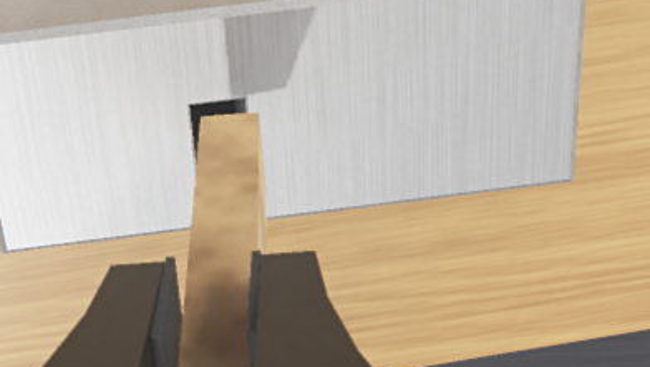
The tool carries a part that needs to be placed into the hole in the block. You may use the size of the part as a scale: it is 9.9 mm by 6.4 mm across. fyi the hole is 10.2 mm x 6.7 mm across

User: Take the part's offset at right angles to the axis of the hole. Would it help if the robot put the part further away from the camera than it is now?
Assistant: Yes
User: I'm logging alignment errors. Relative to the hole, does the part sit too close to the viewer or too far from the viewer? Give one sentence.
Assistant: It sits too close to the viewer.
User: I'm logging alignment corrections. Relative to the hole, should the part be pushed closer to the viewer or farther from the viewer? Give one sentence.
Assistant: It should be pushed farther from the viewer.
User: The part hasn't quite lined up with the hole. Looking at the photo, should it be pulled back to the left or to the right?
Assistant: It should be pulled back to the left.
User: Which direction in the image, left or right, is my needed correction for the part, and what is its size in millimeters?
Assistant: Left, 1.2 mm
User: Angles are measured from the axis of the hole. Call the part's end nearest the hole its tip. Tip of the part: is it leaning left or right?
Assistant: Right.
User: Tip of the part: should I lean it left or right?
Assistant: Left.
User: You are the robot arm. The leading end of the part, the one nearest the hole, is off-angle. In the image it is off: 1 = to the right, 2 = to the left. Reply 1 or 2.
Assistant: 1
